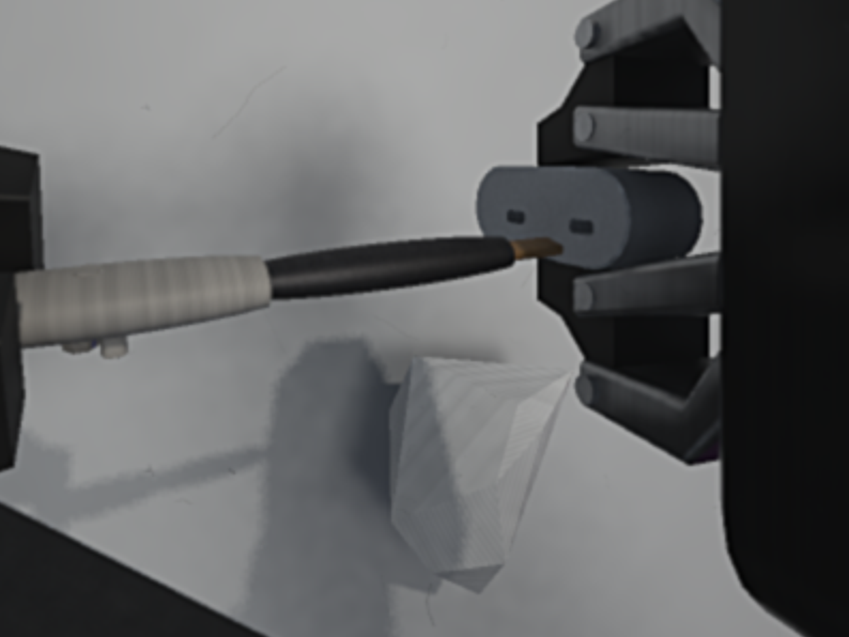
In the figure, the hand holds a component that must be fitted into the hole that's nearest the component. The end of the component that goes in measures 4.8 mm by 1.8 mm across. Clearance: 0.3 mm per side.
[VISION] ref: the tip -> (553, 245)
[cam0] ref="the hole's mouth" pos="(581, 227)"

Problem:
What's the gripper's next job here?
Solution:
Swing the component's back end 4° up in the image, pivoting on its tip. Twist it 12° counterclockwise, as seen from its back end. Shift the component 3 mm up in the image and 2 mm towards the camera. Then push it straight in.
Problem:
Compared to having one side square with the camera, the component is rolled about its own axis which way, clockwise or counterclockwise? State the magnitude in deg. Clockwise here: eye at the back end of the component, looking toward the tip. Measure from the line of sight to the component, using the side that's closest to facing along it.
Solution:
25° clockwise
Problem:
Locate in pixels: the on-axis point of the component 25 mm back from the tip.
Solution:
(415, 262)
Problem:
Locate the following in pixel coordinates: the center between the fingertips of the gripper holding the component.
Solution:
(27, 300)
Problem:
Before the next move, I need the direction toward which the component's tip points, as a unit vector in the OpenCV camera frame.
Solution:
[0.91, -0.07, 0.41]
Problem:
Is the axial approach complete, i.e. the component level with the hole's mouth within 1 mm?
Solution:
no
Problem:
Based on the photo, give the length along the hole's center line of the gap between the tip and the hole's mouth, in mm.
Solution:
4
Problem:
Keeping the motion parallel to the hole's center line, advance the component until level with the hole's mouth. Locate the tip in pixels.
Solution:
(572, 244)
